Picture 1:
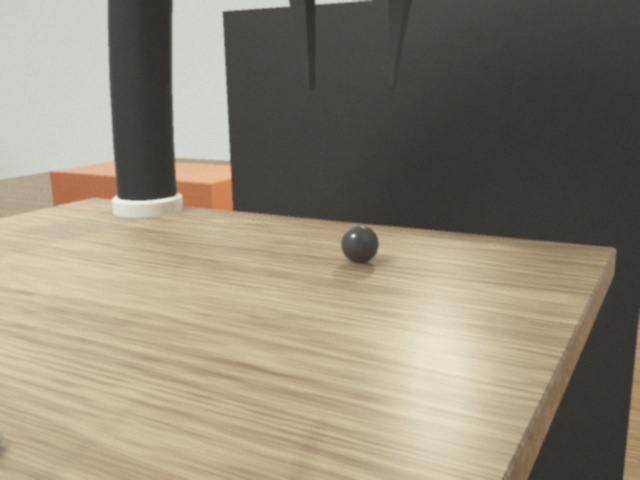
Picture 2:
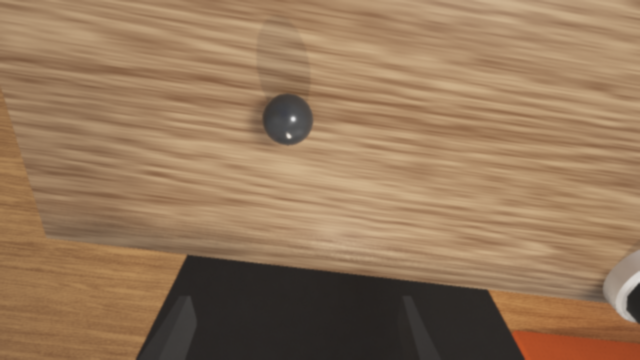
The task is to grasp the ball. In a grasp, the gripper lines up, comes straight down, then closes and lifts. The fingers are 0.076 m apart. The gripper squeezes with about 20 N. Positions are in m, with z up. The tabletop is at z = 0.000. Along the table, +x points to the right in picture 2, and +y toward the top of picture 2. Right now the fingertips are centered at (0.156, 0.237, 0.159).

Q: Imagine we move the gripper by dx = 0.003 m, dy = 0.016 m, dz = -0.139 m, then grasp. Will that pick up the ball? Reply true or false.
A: true

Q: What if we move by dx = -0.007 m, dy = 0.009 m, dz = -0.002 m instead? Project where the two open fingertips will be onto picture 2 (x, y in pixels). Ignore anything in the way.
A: (170, 287) and (380, 287)

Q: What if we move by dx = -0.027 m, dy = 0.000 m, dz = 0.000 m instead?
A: (121, 308) and (326, 308)

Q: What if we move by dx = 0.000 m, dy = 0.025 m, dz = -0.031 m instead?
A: (206, 204) and (391, 204)

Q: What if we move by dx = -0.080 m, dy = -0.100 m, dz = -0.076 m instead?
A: (140, 318) and (248, 318)
